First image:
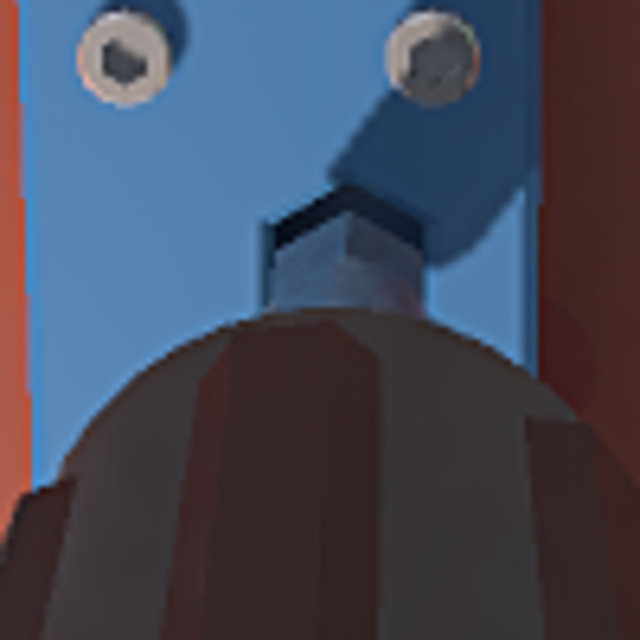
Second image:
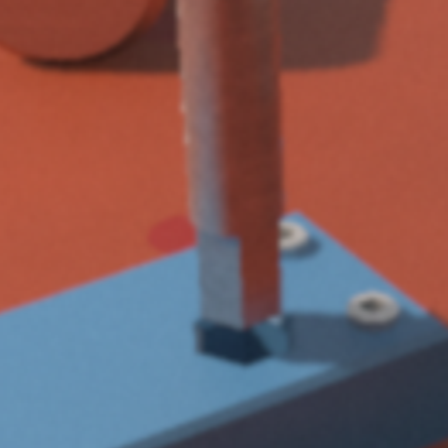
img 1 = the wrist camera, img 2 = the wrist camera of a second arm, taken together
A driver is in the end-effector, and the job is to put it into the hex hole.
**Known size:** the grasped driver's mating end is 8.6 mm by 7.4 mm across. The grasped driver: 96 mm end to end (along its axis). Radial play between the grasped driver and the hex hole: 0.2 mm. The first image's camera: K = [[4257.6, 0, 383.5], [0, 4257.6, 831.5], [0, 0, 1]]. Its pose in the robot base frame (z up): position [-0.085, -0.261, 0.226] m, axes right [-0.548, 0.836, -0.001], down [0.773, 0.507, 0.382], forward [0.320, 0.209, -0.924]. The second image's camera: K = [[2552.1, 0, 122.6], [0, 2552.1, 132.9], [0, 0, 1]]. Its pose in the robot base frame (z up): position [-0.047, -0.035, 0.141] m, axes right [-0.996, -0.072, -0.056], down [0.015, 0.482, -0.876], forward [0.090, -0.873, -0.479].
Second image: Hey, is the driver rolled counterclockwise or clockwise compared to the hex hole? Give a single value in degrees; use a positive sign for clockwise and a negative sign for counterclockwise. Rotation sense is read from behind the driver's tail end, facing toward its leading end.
0
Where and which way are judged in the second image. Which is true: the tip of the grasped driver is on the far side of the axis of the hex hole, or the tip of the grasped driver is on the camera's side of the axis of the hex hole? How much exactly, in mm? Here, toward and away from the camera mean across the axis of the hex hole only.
Camera's side, 0.1 mm
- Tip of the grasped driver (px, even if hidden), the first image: (348, 290)
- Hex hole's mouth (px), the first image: (349, 270)
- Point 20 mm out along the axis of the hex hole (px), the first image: (345, 380)
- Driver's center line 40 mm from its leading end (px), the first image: (338, 541)
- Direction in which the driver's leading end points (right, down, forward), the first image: [0.00, -0.38, 0.92]
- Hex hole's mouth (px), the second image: (244, 334)
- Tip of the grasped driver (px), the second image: (241, 307)
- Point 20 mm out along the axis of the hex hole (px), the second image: (237, 143)
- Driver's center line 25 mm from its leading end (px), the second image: (230, 63)
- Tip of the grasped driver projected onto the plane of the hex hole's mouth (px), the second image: (242, 335)
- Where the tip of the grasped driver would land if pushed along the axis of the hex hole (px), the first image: (349, 274)
